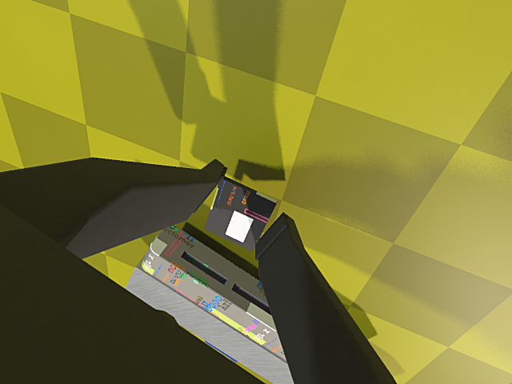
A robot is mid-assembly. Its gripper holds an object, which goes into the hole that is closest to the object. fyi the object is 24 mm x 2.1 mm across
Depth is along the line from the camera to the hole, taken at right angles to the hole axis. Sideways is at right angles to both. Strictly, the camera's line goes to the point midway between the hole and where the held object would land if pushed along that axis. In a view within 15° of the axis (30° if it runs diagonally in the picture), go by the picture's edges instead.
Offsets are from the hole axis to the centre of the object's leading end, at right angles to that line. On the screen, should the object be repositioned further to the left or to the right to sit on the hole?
It should be repositioned further to the left.

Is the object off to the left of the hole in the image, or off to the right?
It's off to the right.

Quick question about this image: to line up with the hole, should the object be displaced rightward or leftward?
It should be displaced leftward.

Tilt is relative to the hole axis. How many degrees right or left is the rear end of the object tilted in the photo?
10.1° left.

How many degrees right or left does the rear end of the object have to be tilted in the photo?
10.1° right.

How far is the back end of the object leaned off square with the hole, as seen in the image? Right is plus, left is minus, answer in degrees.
-10.1°
